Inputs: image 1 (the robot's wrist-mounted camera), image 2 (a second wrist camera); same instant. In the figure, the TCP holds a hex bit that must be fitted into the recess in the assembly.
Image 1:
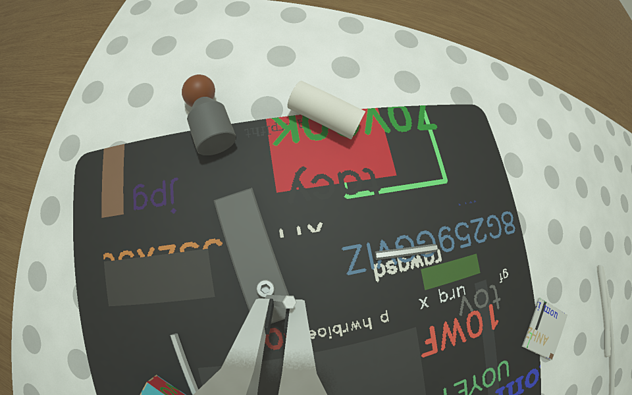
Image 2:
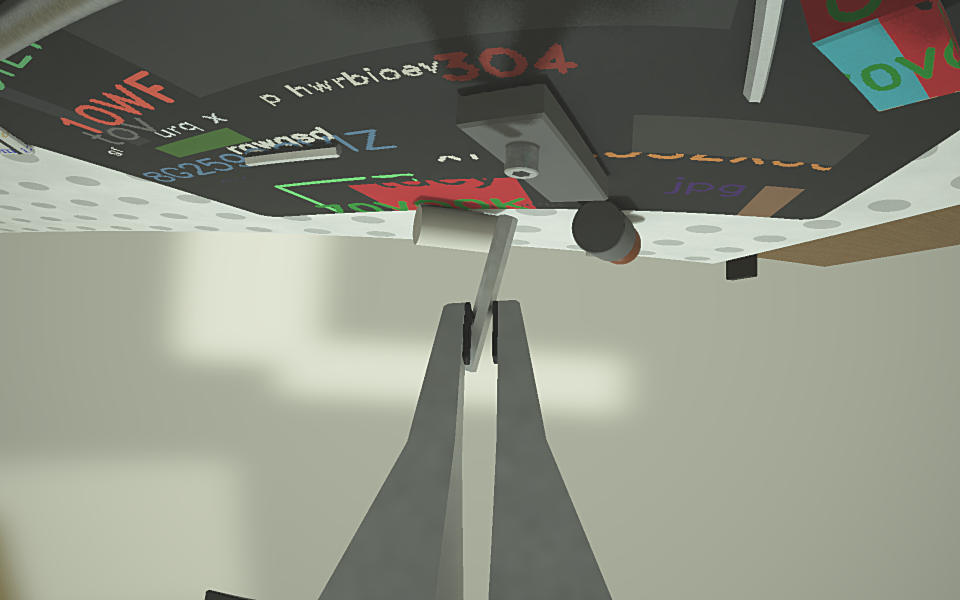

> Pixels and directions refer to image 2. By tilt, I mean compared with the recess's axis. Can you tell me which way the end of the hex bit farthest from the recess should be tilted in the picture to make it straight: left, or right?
Right

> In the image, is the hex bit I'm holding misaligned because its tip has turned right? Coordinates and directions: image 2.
Yes

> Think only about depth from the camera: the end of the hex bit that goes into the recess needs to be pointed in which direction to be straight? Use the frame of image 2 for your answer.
Away from the camera

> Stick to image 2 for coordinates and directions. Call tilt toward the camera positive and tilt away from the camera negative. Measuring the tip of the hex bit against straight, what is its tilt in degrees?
+4°

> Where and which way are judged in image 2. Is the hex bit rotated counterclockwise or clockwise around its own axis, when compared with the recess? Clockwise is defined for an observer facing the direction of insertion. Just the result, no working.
clockwise

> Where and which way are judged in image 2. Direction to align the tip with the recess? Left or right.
right

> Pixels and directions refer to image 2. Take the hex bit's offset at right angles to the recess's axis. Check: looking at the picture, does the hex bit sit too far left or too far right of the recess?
Too far left

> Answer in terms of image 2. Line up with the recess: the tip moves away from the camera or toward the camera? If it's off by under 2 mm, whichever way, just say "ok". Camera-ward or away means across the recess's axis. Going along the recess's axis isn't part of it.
away

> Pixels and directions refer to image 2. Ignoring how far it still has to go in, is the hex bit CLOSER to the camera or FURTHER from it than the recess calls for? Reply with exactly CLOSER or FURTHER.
CLOSER
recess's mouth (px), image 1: (265, 288)
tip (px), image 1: (269, 299)
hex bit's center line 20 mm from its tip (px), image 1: (277, 300)
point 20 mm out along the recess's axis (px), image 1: (263, 290)
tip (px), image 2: (508, 216)
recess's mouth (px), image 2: (521, 174)
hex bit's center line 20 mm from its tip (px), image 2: (488, 289)
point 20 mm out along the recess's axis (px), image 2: (517, 243)
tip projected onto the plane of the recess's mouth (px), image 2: (511, 168)
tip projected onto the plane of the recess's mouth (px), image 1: (270, 297)
